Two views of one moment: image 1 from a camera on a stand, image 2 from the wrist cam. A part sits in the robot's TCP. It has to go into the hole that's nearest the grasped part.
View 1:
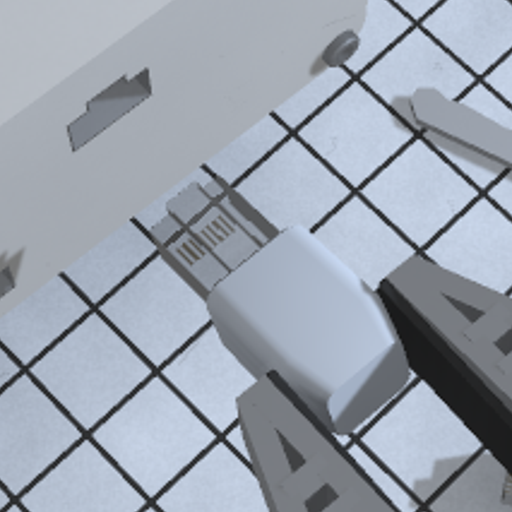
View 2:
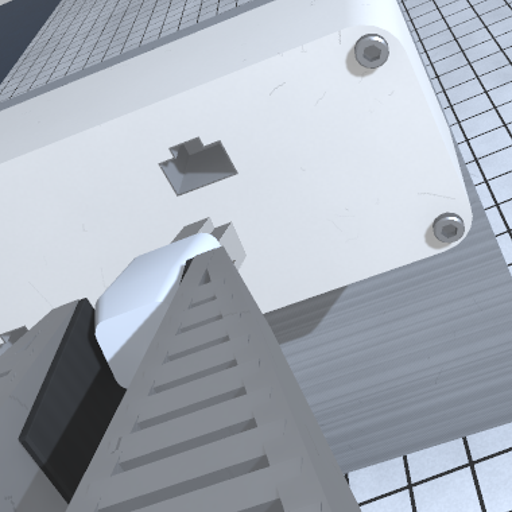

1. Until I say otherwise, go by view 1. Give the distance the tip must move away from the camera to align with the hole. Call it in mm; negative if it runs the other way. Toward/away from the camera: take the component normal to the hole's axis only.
-8.2

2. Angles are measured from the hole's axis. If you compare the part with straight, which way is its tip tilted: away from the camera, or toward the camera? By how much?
Away from the camera, 16 degrees

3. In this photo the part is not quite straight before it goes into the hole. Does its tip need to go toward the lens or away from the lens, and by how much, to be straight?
Toward the lens, 16°

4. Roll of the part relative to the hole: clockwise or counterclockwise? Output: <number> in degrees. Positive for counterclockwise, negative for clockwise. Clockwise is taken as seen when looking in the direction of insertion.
1
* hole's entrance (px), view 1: (110, 110)
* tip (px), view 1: (189, 216)
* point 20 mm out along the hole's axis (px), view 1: (209, 221)
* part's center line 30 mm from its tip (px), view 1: (337, 358)
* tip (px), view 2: (209, 249)
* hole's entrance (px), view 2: (198, 168)
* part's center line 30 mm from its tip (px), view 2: (157, 325)
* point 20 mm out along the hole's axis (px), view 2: (181, 230)
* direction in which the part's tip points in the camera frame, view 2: [0.10, -0.16, 0.98]
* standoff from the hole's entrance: 14.9 mm
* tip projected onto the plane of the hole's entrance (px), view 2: (219, 202)
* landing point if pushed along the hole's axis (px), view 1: (117, 135)

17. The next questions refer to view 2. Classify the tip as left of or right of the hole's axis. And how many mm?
right, 5.4 mm

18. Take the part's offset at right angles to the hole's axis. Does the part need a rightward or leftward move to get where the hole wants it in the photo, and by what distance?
Leftward, 5.4 mm
